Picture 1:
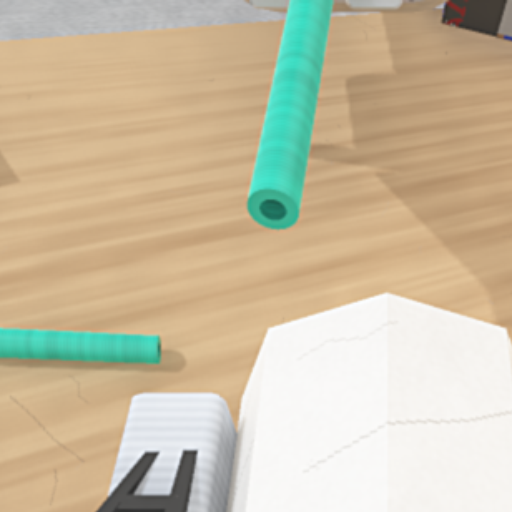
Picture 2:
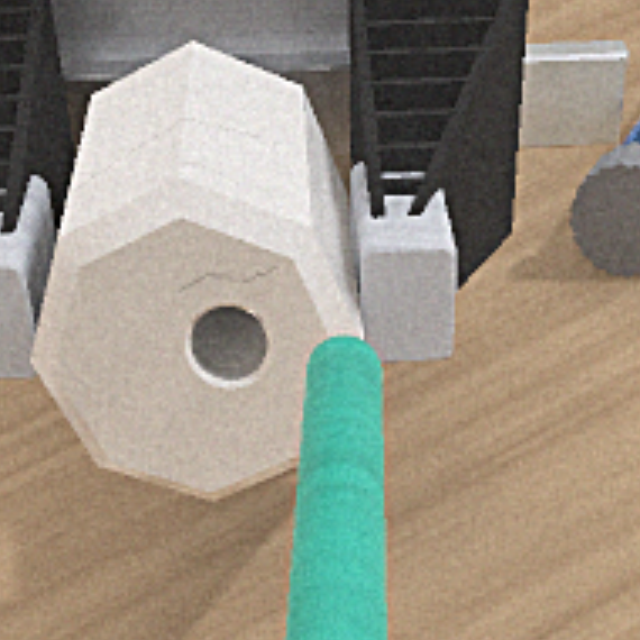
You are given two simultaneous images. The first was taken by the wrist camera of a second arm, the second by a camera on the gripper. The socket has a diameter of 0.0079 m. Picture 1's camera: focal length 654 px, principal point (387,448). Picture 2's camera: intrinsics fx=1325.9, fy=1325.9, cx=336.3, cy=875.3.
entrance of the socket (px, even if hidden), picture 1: (358,372)
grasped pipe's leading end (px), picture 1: (273,210)
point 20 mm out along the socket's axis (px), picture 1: (361,255)
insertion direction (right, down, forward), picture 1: [0.00, 0.85, -0.52]
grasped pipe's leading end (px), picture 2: (344,372)
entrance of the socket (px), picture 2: (229,346)
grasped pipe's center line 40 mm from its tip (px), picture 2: (336,627)
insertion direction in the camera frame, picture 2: [-0.04, -0.74, 0.67]
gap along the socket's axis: 20.3 mm
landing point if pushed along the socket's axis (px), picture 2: (335,271)
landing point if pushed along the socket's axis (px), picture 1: (256,331)
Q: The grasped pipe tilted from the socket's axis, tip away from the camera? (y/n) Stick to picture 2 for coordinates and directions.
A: yes
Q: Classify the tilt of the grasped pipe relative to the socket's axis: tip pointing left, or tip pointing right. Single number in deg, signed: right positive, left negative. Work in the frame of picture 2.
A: 3.2
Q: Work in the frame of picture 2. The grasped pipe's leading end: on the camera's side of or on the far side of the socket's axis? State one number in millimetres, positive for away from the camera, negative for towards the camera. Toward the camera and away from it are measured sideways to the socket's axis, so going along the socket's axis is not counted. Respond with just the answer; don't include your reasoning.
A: -7.5
